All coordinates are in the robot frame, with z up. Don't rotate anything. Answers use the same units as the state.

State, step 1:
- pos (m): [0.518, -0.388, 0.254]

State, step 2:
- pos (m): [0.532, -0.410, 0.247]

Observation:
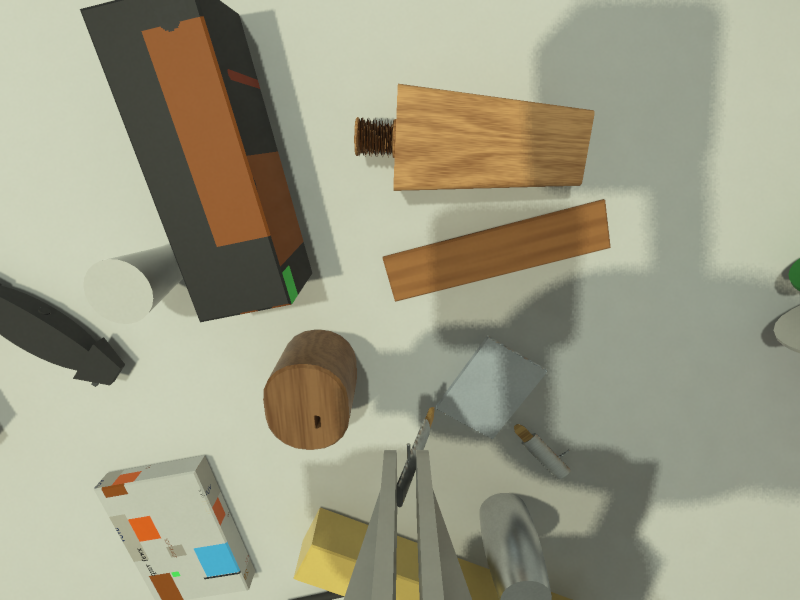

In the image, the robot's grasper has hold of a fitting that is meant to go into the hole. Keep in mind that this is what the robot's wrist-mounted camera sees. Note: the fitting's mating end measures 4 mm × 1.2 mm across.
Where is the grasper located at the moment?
[0.532, -0.410, 0.247]
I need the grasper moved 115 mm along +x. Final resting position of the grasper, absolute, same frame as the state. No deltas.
[0.647, -0.410, 0.247]
